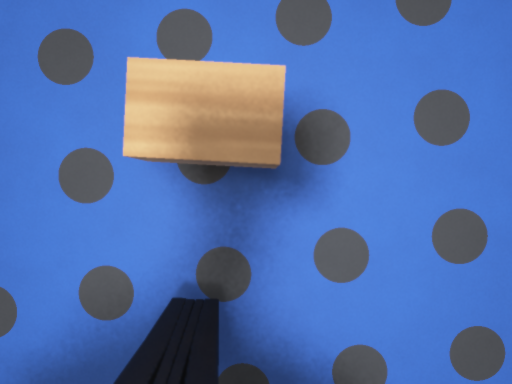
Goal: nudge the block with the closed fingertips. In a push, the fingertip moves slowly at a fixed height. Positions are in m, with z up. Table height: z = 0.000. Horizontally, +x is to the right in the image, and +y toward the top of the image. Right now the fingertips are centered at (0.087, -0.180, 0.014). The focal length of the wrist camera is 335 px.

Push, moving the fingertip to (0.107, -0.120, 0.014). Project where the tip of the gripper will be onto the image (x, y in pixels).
(261, 117)

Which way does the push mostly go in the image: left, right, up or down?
up

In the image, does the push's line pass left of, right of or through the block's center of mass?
Right of it

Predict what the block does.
It slides, and turns counterclockwise by about 40° (seen from above).

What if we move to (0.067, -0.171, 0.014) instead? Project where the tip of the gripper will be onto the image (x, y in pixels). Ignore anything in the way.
(129, 288)
